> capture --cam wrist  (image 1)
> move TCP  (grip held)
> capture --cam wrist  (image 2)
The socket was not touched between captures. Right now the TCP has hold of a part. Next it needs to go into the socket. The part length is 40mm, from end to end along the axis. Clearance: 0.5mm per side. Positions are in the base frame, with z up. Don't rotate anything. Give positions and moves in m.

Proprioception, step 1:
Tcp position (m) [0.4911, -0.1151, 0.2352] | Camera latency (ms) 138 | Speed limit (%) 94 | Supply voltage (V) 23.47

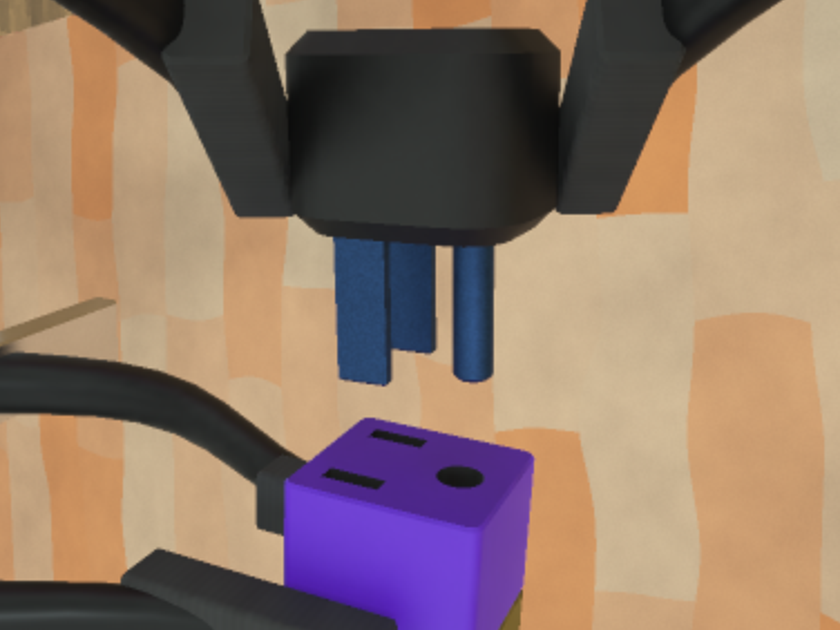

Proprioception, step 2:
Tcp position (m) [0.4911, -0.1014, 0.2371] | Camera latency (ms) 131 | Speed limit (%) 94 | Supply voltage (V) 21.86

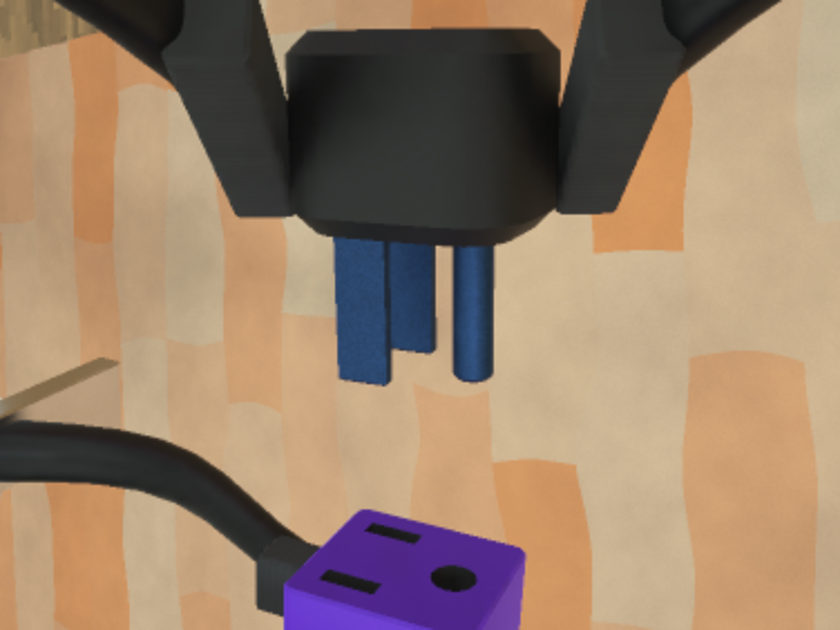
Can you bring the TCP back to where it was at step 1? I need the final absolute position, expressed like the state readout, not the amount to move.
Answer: [0.4911, -0.1151, 0.2352]
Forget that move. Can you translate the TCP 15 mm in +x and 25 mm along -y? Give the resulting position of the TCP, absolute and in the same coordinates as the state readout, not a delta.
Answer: [0.5061, -0.1264, 0.2371]
